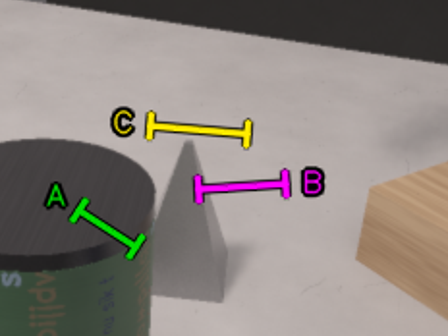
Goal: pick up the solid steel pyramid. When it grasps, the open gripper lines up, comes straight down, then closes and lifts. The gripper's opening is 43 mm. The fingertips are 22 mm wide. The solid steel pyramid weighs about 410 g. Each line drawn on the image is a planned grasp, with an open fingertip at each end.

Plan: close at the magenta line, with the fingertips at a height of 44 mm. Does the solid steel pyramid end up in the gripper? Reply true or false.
false
